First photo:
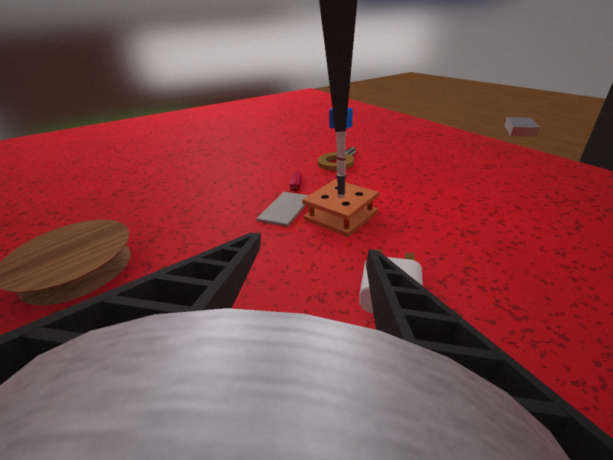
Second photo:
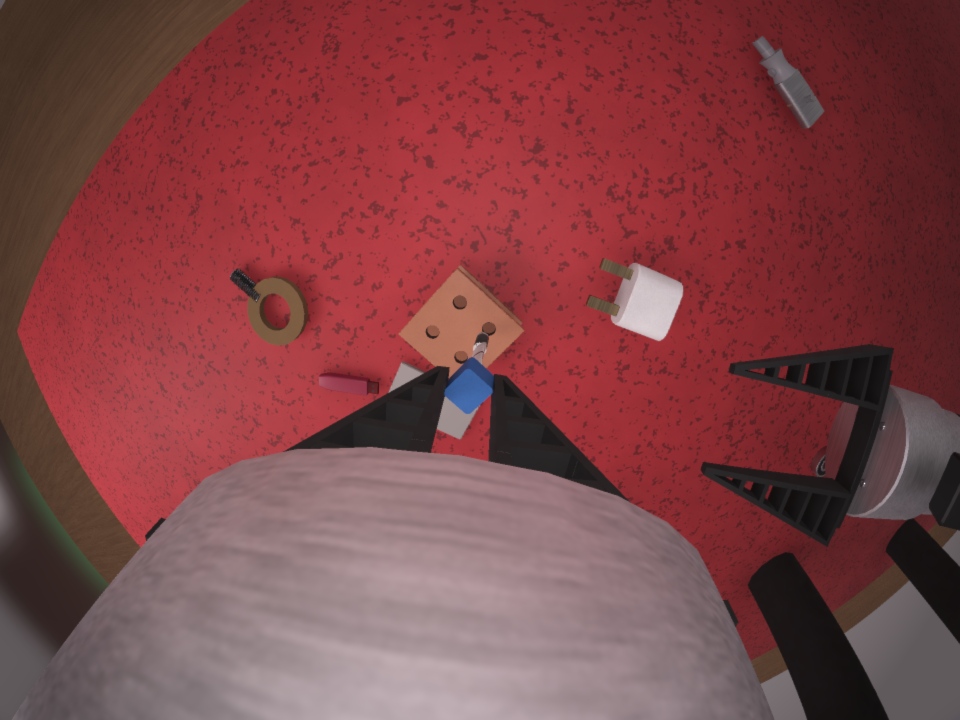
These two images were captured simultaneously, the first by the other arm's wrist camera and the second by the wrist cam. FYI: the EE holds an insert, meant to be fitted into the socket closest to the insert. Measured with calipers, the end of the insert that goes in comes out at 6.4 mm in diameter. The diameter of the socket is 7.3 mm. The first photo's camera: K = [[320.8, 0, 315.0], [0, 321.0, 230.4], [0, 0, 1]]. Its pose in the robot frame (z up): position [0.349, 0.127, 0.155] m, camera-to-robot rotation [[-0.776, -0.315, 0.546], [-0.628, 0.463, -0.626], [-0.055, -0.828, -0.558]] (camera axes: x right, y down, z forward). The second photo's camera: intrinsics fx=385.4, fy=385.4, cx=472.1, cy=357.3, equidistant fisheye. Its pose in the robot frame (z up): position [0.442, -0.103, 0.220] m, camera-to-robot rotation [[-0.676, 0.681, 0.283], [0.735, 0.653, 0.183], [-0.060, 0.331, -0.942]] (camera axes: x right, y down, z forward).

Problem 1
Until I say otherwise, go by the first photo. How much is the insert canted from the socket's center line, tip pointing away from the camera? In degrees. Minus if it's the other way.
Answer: -2

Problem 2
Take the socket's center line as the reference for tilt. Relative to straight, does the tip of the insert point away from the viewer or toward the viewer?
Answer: toward

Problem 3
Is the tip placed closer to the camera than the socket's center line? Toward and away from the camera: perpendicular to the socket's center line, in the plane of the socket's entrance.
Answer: No

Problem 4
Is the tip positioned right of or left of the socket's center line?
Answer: Left
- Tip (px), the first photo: (341, 196)
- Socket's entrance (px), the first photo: (345, 203)
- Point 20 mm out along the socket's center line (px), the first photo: (345, 181)
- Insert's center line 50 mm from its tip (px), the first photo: (341, 136)
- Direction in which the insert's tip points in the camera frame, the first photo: [0.05, 0.85, 0.52]
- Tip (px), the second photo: (482, 337)
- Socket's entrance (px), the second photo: (488, 329)
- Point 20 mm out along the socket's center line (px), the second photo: (488, 339)
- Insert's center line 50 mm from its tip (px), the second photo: (473, 371)
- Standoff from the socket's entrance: 5 mm
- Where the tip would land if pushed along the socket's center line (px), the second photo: (483, 334)
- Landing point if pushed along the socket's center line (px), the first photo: (341, 202)

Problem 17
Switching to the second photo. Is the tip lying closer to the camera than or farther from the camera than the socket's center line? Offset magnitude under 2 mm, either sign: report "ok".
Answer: Farther

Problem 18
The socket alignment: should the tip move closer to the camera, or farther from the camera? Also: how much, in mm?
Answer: Closer, 4 mm

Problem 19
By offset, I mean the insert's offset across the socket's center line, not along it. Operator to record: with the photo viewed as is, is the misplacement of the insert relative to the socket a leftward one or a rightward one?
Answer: Leftward
